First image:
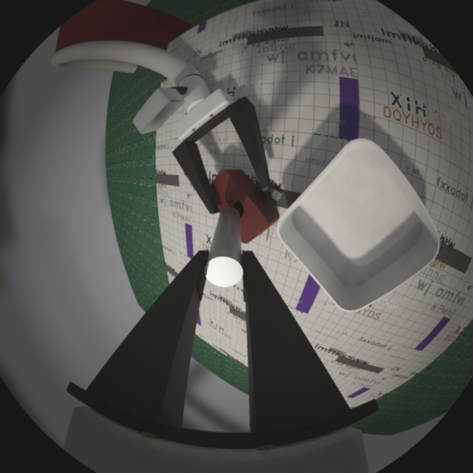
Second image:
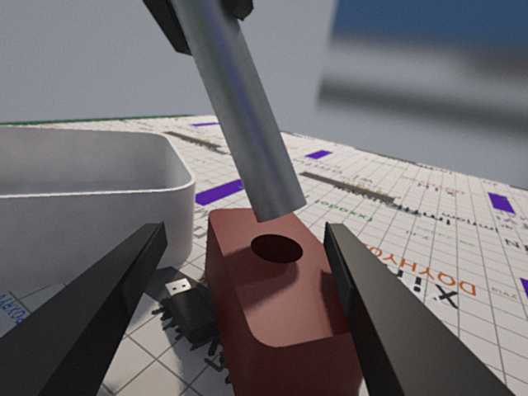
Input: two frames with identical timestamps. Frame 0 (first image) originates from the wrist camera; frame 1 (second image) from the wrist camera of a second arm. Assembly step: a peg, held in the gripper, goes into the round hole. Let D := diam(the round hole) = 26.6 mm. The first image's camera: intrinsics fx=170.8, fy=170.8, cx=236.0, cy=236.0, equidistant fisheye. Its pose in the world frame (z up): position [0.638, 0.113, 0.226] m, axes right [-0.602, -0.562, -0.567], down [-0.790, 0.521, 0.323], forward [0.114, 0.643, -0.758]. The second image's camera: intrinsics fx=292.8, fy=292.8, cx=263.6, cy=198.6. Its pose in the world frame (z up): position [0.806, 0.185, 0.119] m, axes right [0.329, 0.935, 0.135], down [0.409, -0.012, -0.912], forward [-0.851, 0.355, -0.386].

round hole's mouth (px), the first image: x=235, y=209
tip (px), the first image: x=229, y=216
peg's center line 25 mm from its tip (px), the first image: x=228, y=223
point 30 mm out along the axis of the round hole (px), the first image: x=221, y=214
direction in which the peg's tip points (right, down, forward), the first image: [0.00, -0.44, 0.90]
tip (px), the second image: x=282, y=212
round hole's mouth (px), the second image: x=276, y=247
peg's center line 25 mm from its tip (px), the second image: x=263, y=165
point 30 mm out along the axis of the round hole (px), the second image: x=286, y=192
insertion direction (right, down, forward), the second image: [-0.14, 0.91, 0.39]
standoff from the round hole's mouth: 16.7 mm
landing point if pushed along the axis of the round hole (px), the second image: x=277, y=241
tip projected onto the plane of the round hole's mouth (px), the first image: x=236, y=213
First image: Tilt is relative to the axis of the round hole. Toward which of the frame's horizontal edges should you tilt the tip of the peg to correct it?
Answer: Toward the bottom edge
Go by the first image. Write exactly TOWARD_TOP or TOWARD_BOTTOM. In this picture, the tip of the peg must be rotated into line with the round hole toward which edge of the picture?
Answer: TOWARD_BOTTOM
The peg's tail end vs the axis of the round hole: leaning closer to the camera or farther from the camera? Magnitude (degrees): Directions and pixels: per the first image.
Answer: 31 deg closer
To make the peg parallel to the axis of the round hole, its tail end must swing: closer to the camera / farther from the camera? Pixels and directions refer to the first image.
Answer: farther
